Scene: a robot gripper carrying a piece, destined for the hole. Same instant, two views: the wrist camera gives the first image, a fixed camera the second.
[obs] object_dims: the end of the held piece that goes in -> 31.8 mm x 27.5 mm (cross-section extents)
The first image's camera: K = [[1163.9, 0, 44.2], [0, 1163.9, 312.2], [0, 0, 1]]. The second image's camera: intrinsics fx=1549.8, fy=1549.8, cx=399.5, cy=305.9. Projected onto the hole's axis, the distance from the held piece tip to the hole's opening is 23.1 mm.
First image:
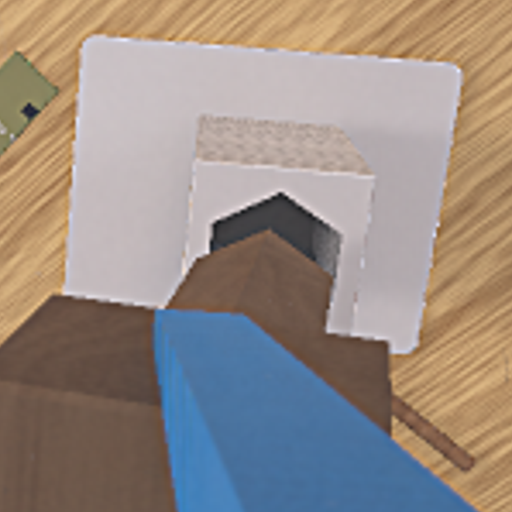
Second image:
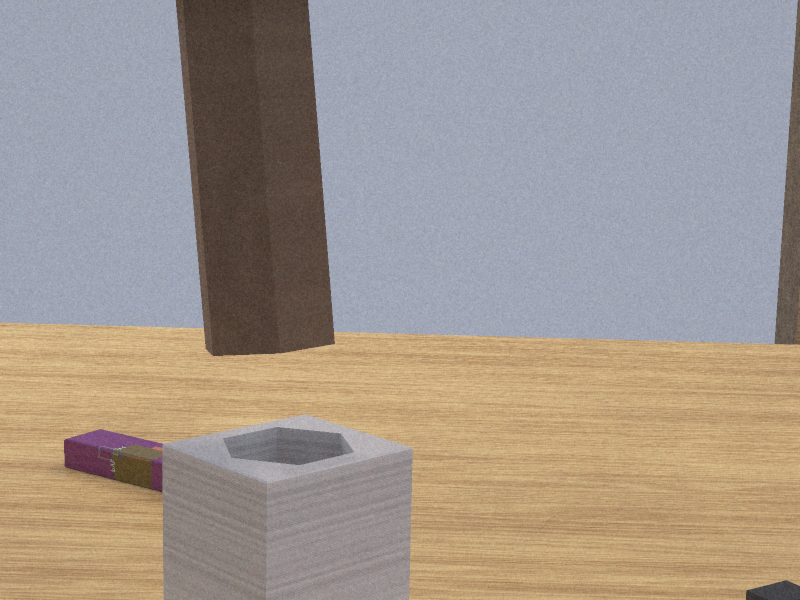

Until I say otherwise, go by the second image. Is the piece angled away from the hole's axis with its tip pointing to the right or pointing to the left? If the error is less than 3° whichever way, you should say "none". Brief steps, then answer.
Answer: Tip at (269, 346)
50 mm back along its center line: (251, 126)
If it were straight, that would be at (270, 126)
The difference has a component of 19.7 px to the left
At about 4.49 px/mm, that's 19.7 / 4.49 = 4.4 mm
Its tail end leans asin(4.4 / 50) = 5° that way, so its tip points to the right
Answer: Right

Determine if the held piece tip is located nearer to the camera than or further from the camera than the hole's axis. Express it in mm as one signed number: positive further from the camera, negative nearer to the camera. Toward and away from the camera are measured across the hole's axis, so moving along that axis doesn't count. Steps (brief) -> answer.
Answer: The second image: tip at (269, 346), hole at (287, 445)
The first image: tip at (259, 305), hole at (272, 264)
Let g be the gap along the axis, d the offset away from the second image's camera, and s the offset to the right in the second image
s ≈ -4.4 mm
In the second image it looks 22.4 mm out along the axis: 0.96 g + 0.27 d = 22.4
In the first image it looks 7.7 mm out along the axis: 0.26 g - 0.8 d - 0.54 s = 7.7
Solving: g = 23.1 mm, d = 0.9 mm
Answer: 0.9

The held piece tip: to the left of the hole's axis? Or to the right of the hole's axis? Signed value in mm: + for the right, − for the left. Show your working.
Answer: Tip at (269, 346), hole at (287, 445)
Gap along the axis ≈ 23.1 mm
Pushed straight in, it lands at (268, 444)
Its miss has a component of 18.9 px to the left
Scale that way ≈ 4.34 px/mm
Offset = 18.9 / 4.34 = 4.4 mm
Answer: -4.4

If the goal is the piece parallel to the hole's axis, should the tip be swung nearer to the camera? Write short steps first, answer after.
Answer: If it were straight, the piece would be seen about 78° from end-on
It's seen about 84° from end-on
Its tail end leans 84 - 78 = 6° further from the camera, so its tip points nearer to the camera
Answer: No
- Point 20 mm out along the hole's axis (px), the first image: (277, 289)
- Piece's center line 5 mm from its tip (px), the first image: (256, 312)
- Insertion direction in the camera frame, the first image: [0.14, -0.29, 0.95]
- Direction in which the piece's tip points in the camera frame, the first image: [0.27, -0.28, 0.92]
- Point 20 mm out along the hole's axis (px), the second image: (288, 360)
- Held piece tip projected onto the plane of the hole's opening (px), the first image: (255, 275)

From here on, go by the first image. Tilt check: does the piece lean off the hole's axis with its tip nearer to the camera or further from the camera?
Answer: Further

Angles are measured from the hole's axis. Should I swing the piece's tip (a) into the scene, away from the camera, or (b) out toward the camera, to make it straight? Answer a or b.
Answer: b
